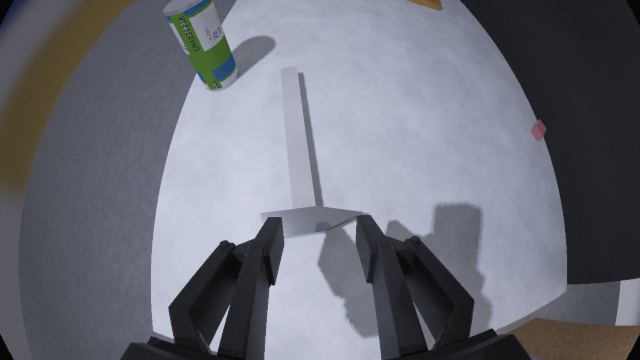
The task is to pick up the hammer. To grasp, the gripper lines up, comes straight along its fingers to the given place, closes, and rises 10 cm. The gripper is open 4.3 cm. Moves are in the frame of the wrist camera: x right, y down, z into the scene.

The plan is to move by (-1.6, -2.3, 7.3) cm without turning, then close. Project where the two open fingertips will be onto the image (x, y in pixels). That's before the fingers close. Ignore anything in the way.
(278, 188) and (325, 187)

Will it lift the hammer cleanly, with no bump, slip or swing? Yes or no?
Yes
